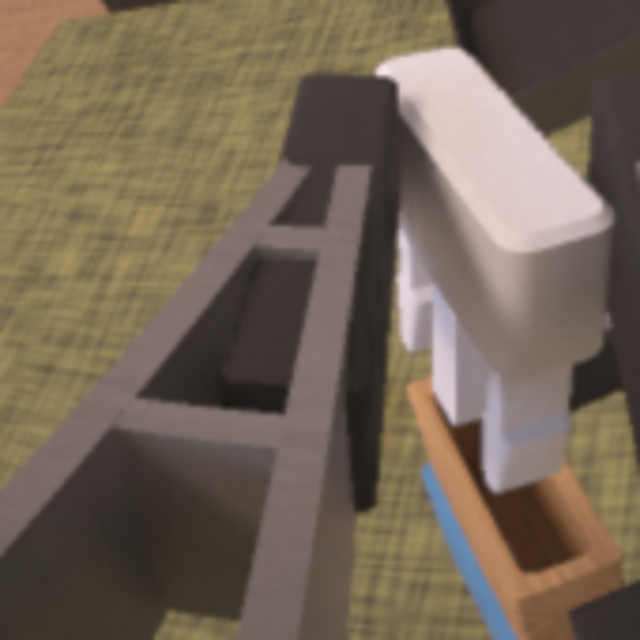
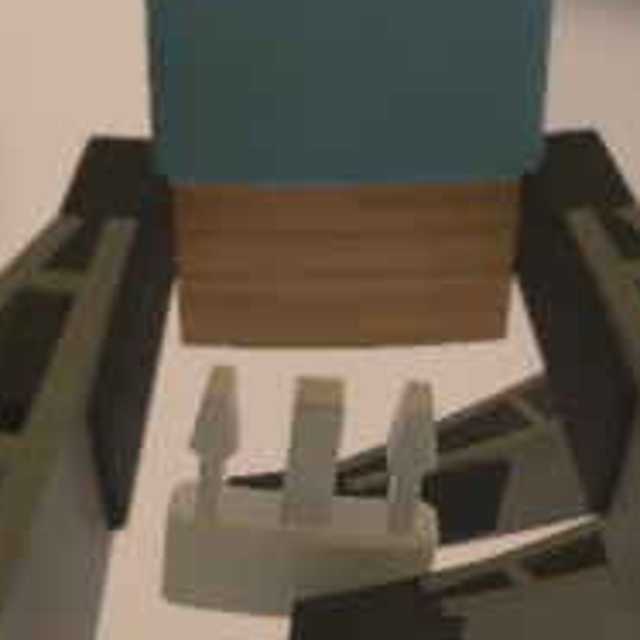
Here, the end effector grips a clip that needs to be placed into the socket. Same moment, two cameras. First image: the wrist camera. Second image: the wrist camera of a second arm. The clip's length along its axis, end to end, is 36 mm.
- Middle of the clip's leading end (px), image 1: (476, 401)
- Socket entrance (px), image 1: (506, 468)
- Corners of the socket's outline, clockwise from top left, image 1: (428, 392), (491, 370), (596, 550), (523, 579)
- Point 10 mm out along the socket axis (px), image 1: (496, 426)
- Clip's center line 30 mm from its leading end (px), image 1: (481, 187)
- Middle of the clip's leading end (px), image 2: (320, 390)
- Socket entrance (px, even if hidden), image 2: (342, 314)
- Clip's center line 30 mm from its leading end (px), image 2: (296, 567)
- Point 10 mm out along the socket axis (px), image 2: (341, 379)
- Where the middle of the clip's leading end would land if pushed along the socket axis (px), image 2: (321, 309)
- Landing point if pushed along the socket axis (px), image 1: (490, 458)

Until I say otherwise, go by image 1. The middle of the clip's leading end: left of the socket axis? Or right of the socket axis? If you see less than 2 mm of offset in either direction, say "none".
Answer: none

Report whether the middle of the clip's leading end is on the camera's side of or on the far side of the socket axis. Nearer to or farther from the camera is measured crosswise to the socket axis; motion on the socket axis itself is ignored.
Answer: Far side

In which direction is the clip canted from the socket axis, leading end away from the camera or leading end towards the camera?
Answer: Towards

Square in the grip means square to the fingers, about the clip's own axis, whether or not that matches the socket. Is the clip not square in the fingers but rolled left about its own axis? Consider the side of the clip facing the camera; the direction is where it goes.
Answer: No

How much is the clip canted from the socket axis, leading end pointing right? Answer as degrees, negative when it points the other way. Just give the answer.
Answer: -9

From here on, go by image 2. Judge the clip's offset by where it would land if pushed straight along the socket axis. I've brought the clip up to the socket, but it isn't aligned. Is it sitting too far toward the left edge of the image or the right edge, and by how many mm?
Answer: The left edge, 2.2 mm

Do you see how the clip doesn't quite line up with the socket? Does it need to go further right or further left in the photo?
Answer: It needs to go further right.

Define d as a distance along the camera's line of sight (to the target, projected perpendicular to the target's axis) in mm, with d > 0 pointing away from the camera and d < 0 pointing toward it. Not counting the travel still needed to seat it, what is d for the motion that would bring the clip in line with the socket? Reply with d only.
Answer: -0.9

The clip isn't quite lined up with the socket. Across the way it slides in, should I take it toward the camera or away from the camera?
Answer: toward
